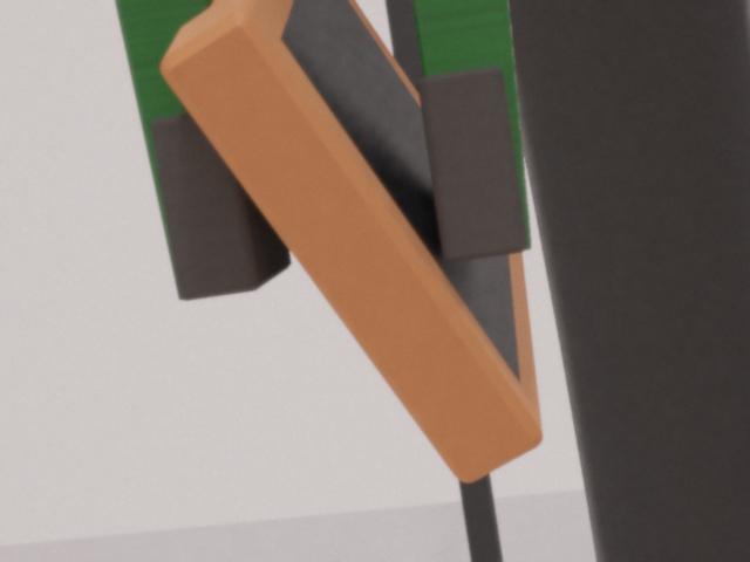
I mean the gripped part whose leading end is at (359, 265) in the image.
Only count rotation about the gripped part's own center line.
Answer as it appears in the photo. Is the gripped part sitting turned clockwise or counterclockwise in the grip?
Counterclockwise
